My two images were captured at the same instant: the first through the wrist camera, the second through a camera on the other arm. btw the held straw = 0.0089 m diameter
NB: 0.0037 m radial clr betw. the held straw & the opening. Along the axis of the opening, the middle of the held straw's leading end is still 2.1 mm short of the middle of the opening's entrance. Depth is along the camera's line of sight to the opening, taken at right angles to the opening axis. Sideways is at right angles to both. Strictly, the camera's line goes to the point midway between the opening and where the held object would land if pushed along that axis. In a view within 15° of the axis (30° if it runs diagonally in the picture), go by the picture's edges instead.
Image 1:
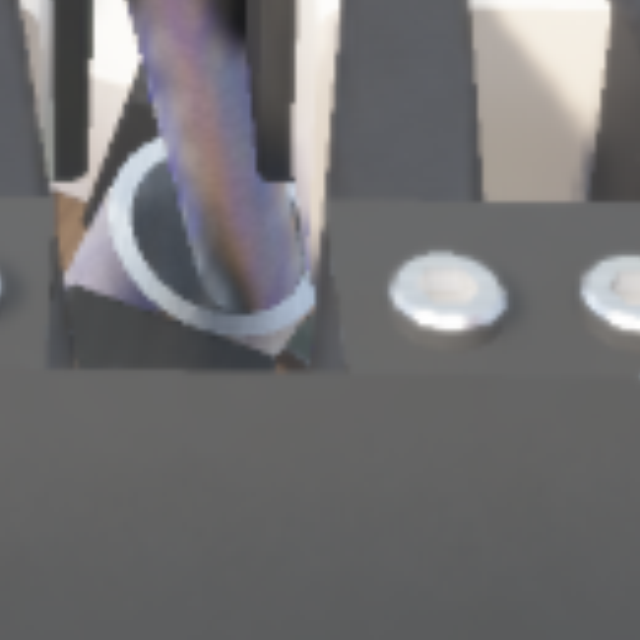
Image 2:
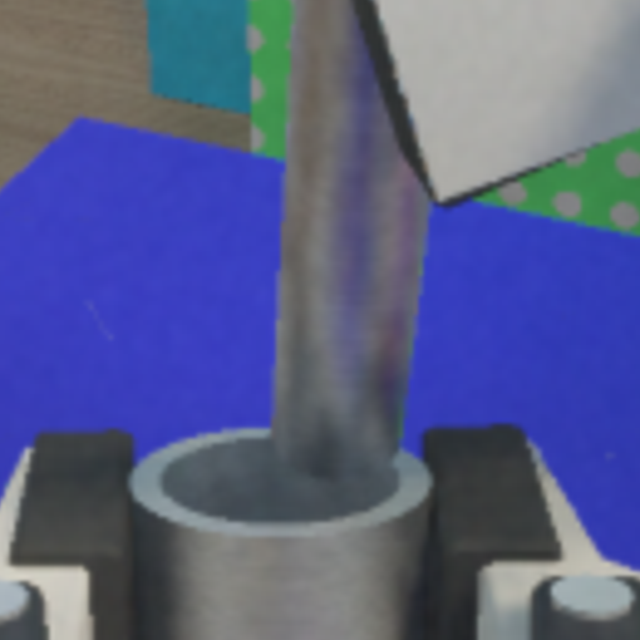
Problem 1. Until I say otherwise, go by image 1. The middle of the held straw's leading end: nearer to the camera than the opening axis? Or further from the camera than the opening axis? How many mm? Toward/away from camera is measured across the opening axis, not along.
3.1 mm nearer
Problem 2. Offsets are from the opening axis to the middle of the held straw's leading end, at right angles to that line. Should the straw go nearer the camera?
No
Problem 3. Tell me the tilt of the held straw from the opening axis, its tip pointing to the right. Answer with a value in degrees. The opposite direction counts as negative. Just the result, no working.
+25
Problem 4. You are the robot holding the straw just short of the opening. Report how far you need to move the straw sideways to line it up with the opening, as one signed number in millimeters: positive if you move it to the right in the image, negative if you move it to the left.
-3.9 mm
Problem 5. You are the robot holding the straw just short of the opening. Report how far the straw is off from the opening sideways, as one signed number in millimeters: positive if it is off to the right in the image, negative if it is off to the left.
+3.9 mm
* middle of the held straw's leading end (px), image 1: (250, 268)
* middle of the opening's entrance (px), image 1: (220, 230)
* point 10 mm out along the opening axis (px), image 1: (257, 170)
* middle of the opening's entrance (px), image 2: (279, 478)
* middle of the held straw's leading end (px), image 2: (336, 433)
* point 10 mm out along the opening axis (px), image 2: (278, 337)
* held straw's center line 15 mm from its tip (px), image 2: (350, 270)
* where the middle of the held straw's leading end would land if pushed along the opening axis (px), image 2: (336, 461)
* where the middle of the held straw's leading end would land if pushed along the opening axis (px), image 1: (242, 280)
